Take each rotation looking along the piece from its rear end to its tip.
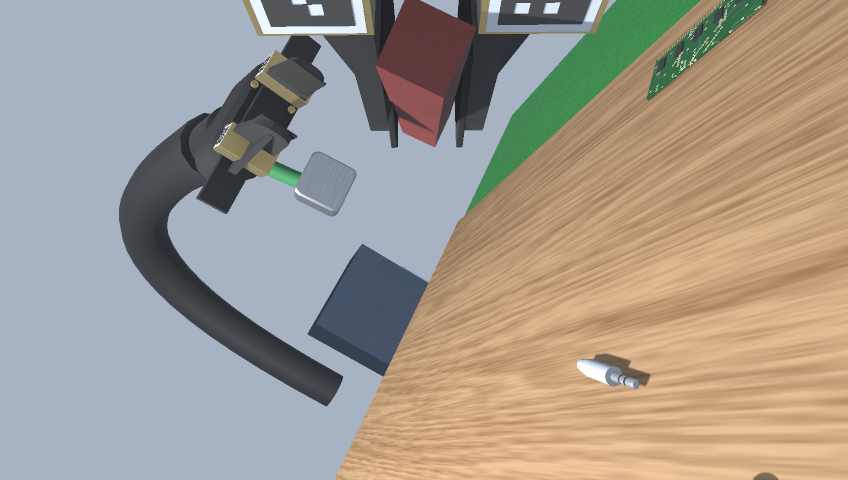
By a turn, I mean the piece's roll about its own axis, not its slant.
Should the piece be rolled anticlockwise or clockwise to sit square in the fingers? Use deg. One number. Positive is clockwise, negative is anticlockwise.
-25
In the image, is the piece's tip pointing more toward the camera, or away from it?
away
